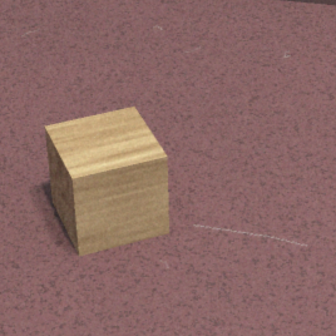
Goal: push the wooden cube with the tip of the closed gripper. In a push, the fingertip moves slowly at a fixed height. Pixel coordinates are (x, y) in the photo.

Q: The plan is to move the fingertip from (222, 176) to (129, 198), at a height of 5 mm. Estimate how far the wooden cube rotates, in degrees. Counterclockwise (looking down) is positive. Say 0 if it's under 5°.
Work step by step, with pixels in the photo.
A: In the photo, it goes mostly left.
The center of mass is at (107, 180). Projected to the push's height, it's at (108, 203).
The push's line passes through the center of mass.
Pushing left, through the center of mass, slides it with almost no turn.
Answer: 0
